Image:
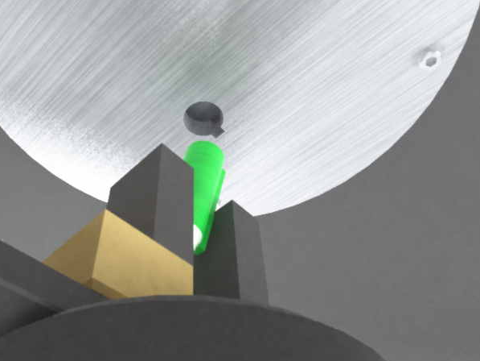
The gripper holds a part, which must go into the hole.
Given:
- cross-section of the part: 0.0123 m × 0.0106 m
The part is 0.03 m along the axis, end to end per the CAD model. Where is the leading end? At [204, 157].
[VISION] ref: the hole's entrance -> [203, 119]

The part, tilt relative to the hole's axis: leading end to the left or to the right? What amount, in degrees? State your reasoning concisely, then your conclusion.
Leading end at [204, 157]
10 mm back along its center line: [197, 180]
If it were straight, that would be at [205, 181]
The difference has a component of 7.9 px to the left
At about 3.93 px/mm, that's 7.9 / 3.93 = 2.0 mm
Its tail end leans asin(2.0 / 10) = 12° that way, so its leading end points to the right
=> right, 12°

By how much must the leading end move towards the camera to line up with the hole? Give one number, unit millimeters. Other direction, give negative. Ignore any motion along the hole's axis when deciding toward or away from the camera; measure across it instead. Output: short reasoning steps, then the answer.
Leading end at [204, 157], hole at [203, 119]
Gap along the axis ≈ 15.4 mm
Pushed straight in, it lands at [204, 125]
Its miss has a component of 5.9 px further from the camera
Scale that way ≈ 2.97 px/mm
Offset = 5.9 / 2.97 = 2.0 mm
=> 2.0
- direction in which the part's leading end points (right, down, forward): [0.21, -0.69, 0.69]
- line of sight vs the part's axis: 38°
